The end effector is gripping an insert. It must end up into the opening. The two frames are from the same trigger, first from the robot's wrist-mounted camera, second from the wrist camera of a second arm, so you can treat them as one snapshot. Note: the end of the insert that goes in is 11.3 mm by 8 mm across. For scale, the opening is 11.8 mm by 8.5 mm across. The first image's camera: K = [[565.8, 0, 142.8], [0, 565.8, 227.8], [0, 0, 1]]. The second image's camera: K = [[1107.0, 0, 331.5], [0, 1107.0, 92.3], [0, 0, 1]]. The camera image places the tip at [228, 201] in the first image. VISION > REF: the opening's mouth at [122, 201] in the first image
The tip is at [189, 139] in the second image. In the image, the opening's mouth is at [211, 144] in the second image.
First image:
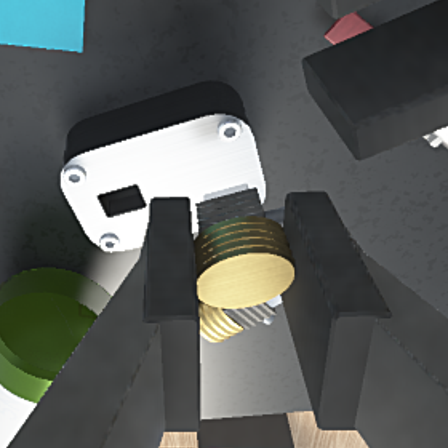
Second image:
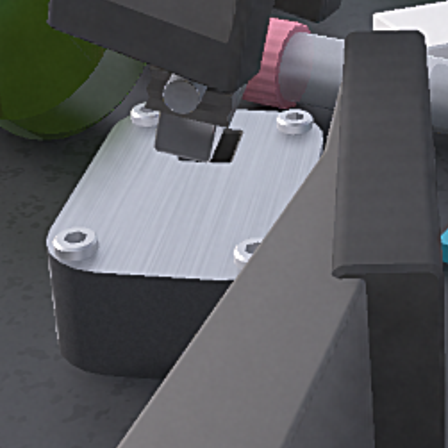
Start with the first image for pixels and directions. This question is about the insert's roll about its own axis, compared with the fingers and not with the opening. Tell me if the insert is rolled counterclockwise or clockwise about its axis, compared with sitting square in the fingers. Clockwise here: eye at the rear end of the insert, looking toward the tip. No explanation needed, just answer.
Counterclockwise
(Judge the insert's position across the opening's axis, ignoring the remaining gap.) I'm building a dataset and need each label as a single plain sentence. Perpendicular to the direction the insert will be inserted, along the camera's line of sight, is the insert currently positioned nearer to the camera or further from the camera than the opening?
It is positioned nearer to the camera.
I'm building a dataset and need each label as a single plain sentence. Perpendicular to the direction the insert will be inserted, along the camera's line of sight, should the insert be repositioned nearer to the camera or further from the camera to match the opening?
It should be repositioned further from the camera.
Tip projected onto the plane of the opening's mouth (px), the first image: [220, 163]
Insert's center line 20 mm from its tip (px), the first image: [236, 244]
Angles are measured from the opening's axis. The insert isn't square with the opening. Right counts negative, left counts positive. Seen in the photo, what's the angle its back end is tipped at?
2.2°
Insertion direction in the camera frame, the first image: [-0.02, -0.67, 0.75]
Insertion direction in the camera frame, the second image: [-0.01, 0.91, 0.42]
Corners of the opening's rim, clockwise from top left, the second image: [194, 128], [241, 130], [229, 162], [179, 159]
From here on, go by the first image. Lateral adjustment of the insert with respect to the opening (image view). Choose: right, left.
Left
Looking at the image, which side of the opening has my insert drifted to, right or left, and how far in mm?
Right, 28 mm
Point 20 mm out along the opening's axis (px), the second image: [206, 36]
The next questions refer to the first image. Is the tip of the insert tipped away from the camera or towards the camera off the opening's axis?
Away
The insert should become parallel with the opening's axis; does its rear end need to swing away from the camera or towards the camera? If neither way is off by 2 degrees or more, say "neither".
Away
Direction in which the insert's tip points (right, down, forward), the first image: [0.04, -0.51, 0.86]
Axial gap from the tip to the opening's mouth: 16 mm
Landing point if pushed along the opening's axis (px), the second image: [194, 238]
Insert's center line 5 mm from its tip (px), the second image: [195, 108]
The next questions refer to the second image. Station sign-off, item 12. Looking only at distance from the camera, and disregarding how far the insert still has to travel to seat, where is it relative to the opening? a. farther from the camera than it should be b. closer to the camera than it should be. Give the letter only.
b
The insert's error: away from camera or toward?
Toward the camera.
